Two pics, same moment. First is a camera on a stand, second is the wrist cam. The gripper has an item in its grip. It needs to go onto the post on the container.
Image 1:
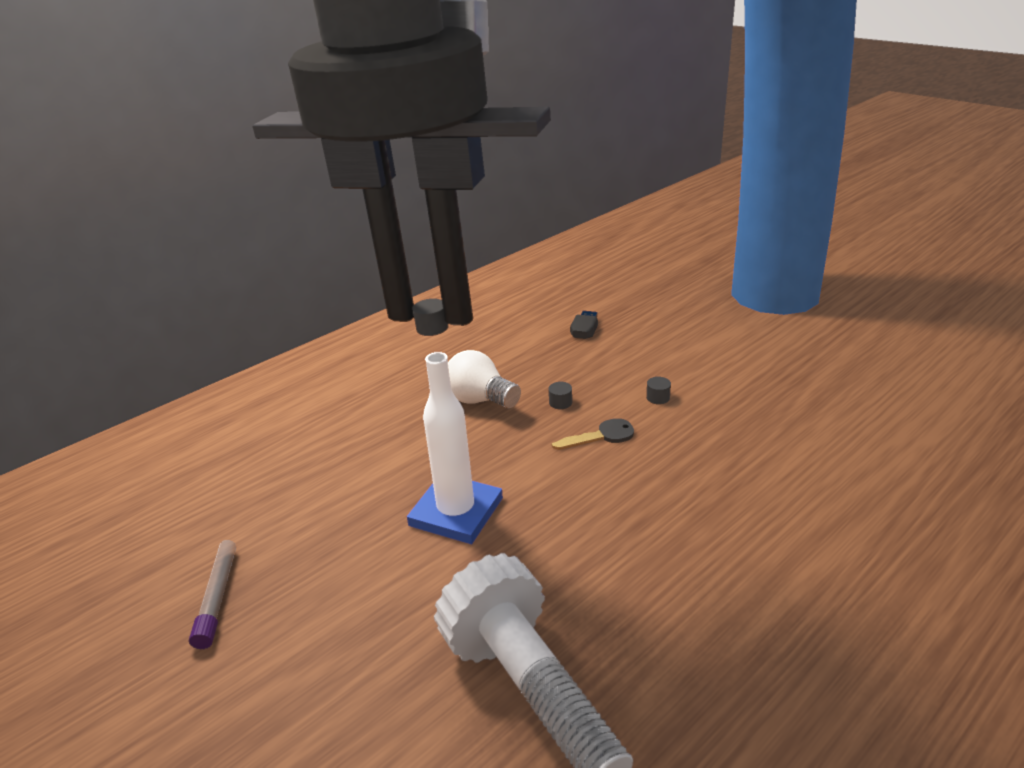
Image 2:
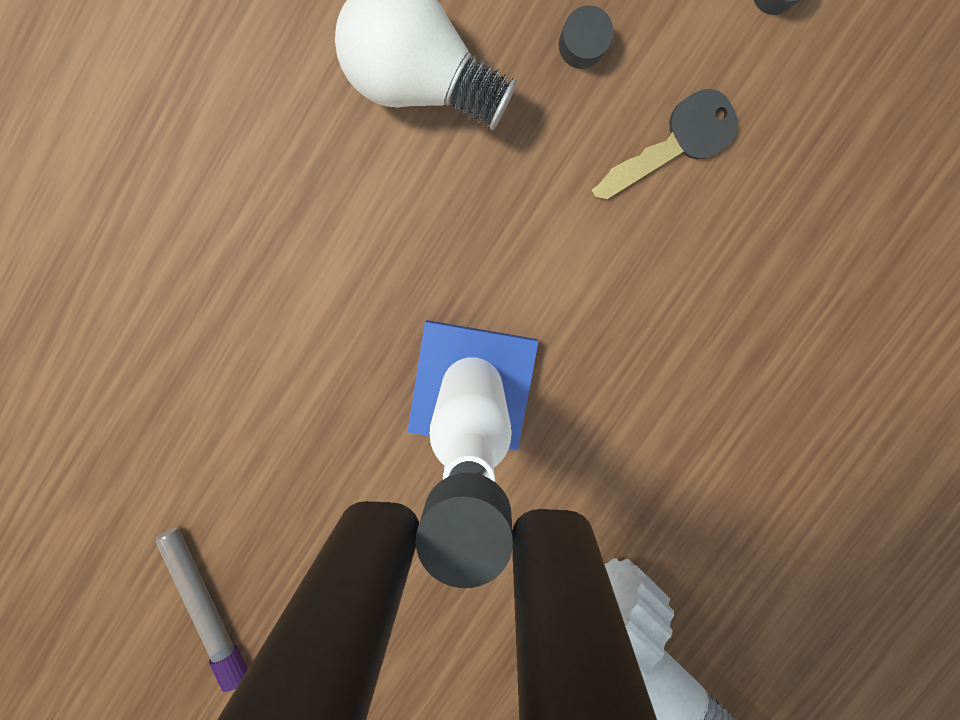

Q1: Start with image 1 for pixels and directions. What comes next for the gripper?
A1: It's lined up and straight, so guide it straight on.
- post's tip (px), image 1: (436, 357)
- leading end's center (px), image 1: (432, 328)
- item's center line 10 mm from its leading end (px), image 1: (429, 309)
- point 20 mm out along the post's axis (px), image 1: (431, 322)
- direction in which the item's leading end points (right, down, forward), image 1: [0.09, 0.84, 0.54]
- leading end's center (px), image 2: (467, 513)
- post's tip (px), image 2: (468, 481)
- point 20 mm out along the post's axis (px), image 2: (467, 521)
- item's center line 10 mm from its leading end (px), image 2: (464, 537)
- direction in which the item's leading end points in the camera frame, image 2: [0.03, -0.16, 0.99]
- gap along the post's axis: 16.6 mm
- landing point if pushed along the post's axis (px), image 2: (468, 481)
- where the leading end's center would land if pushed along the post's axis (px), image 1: (436, 357)
